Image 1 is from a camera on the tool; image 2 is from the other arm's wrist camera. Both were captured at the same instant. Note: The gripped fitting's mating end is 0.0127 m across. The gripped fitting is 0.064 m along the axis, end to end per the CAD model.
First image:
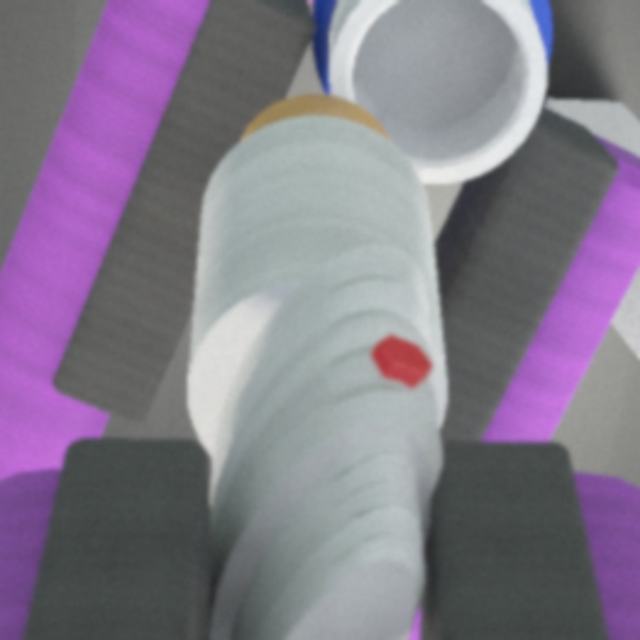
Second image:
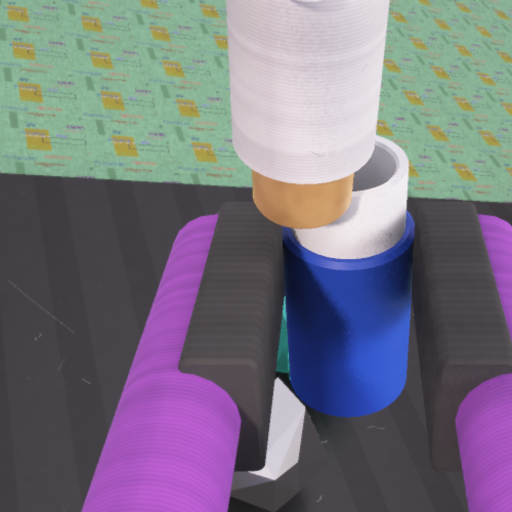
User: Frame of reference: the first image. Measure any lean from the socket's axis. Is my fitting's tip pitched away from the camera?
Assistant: No.

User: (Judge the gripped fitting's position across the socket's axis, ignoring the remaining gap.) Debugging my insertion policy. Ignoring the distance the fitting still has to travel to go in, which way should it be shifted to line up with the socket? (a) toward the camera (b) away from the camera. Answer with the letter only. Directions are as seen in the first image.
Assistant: a

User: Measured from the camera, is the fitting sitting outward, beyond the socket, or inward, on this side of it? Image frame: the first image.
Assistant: Outward
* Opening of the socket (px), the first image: [438, 79]
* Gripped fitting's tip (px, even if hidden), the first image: [315, 166]
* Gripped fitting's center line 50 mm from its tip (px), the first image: [318, 541]
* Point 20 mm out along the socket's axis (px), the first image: [451, 163]
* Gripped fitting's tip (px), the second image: [302, 196]
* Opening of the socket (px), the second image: [348, 162]
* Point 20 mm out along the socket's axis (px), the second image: [348, 24]
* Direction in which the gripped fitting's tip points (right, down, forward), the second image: [-0.06, 0.69, 0.72]
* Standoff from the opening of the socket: 1.1 mm
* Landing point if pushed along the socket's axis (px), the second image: [302, 204]
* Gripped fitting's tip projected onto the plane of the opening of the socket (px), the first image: [315, 161]

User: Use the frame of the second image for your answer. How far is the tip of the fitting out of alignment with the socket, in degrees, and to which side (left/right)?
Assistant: 3 degrees, left
